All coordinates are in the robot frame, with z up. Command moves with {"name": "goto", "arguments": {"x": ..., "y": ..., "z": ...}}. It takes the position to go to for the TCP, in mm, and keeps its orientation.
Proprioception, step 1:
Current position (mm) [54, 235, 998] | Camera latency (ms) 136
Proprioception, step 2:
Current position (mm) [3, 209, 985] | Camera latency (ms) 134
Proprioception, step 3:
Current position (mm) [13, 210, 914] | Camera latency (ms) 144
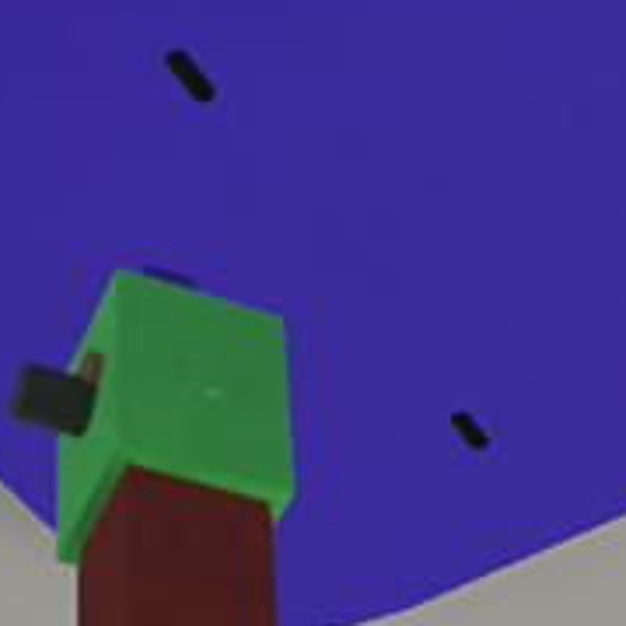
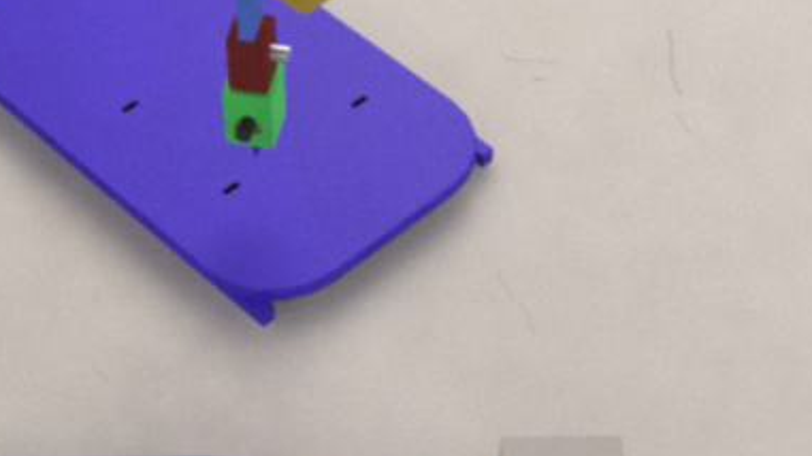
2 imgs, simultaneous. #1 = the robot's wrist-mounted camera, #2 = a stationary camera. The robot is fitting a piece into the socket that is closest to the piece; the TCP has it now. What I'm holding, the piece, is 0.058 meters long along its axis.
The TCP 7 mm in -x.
{"name": "goto", "arguments": {"x": 6, "y": 210, "z": 914}}
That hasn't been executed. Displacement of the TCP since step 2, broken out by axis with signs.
[10, 1, -71]
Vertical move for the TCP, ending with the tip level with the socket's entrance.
{"name": "goto", "arguments": {"x": 13, "y": 210, "z": 903}}
